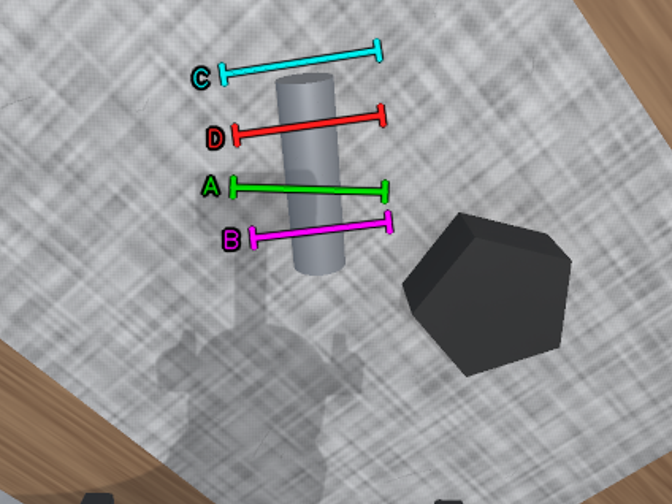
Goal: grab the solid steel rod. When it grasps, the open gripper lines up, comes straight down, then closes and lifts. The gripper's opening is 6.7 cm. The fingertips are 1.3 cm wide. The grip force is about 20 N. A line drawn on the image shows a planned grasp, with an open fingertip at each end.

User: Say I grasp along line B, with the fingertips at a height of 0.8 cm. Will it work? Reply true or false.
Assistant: true
